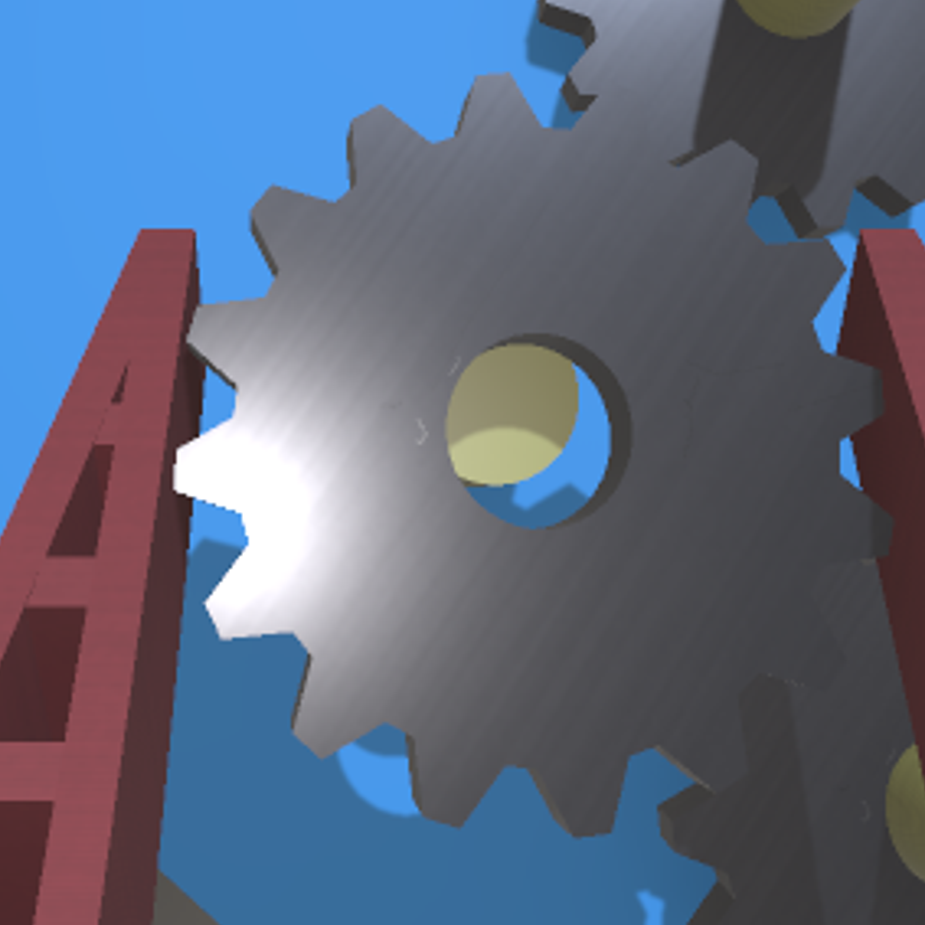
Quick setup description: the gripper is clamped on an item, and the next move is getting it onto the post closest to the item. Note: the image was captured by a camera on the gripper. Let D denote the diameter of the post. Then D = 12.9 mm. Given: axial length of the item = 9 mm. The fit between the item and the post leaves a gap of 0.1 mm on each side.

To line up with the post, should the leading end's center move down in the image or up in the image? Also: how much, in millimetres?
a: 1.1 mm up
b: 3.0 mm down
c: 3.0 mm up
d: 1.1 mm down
c
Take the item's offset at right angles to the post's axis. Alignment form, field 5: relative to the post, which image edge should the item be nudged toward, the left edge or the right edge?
Left edge
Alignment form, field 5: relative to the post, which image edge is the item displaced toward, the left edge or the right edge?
Right edge
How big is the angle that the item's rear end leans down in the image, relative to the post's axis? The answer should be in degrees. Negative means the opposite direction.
-1
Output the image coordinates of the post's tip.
(494, 395)
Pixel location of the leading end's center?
(522, 435)
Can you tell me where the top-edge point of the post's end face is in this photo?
(493, 308)
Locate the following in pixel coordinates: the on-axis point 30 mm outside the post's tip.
(527, 369)
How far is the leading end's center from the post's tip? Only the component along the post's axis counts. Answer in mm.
Unclear from nearly end-on: roughly 0 to 13 mm. A side view would help.
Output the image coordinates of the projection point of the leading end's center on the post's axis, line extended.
(496, 393)
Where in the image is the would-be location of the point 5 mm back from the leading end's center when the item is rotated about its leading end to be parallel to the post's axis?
(528, 433)
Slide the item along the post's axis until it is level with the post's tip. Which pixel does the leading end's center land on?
(519, 436)
